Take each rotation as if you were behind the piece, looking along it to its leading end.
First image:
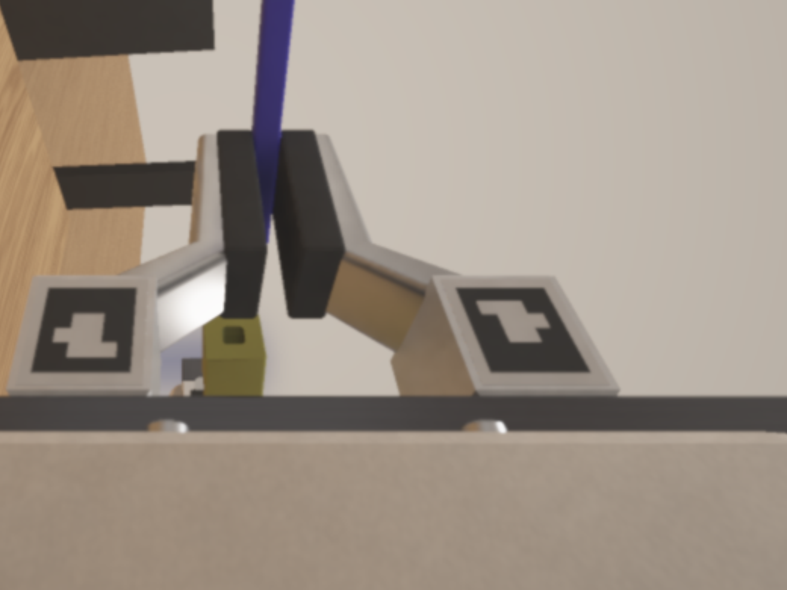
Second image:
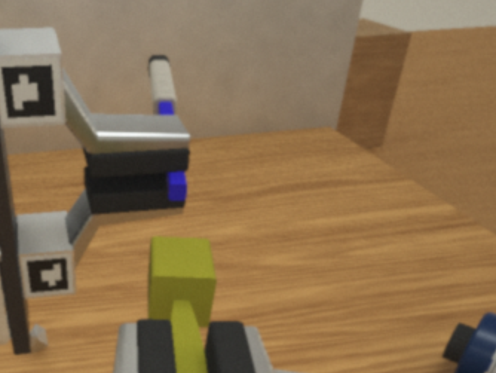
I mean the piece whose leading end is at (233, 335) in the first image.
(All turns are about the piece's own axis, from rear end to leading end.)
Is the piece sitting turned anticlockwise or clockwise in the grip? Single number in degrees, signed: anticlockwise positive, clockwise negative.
0.0
